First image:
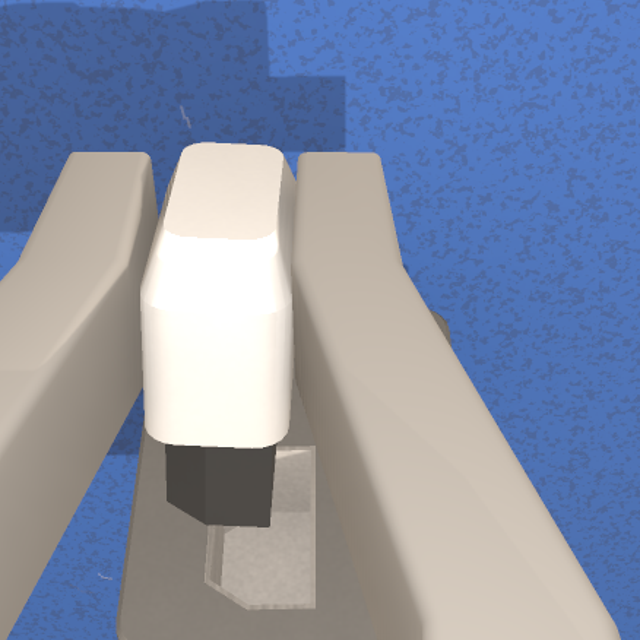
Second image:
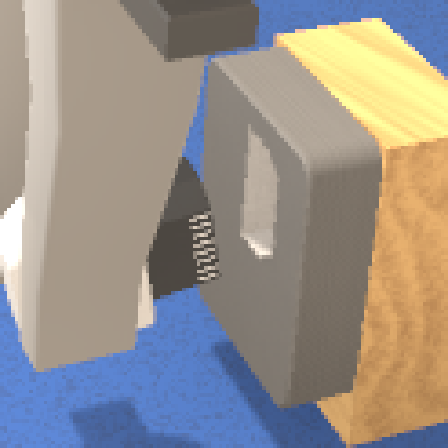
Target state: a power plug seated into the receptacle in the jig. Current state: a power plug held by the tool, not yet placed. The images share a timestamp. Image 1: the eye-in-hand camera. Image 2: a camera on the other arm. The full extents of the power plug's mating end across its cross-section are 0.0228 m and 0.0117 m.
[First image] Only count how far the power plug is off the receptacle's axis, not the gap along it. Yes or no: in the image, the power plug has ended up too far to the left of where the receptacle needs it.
Yes

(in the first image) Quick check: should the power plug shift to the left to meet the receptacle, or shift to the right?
It should shift to the right.

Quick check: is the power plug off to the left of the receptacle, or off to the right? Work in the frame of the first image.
It's off to the left.

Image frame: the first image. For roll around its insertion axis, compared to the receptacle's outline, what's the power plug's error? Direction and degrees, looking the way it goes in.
Clockwise 2°

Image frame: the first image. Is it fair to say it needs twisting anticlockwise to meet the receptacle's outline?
Yes

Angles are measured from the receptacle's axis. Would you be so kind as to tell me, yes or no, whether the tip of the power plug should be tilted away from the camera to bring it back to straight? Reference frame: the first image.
Yes

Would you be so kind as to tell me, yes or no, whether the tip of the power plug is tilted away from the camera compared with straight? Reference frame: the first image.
No

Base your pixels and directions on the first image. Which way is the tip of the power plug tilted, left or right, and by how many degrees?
Left, 4 degrees
